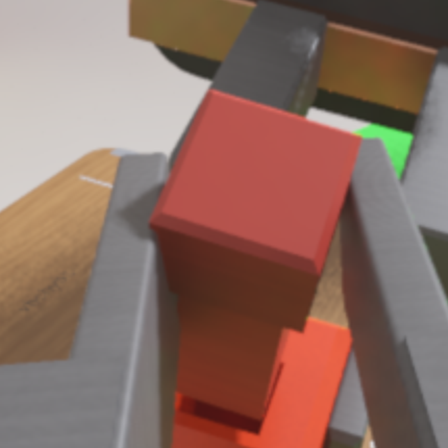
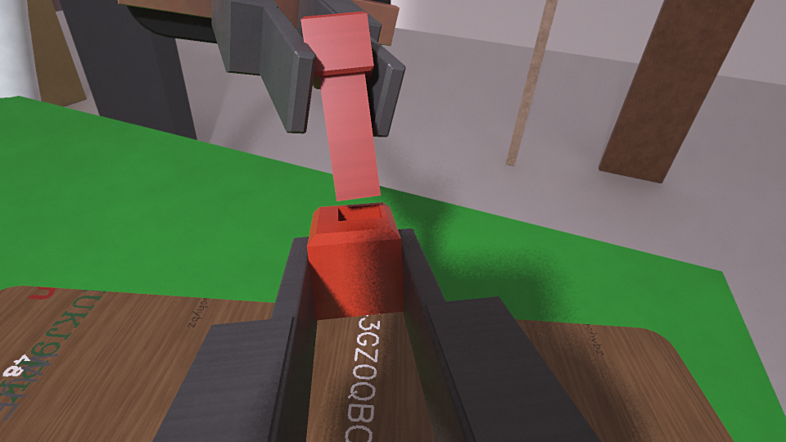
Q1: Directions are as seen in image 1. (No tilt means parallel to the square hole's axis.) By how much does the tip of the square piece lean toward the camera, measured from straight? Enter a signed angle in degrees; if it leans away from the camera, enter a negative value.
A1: -14°
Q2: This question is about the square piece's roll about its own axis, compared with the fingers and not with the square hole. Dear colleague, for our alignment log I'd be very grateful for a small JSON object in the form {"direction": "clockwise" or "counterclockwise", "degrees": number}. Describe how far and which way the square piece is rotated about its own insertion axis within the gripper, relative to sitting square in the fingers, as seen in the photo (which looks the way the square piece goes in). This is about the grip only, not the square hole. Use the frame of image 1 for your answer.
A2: {"direction": "clockwise", "degrees": 21}
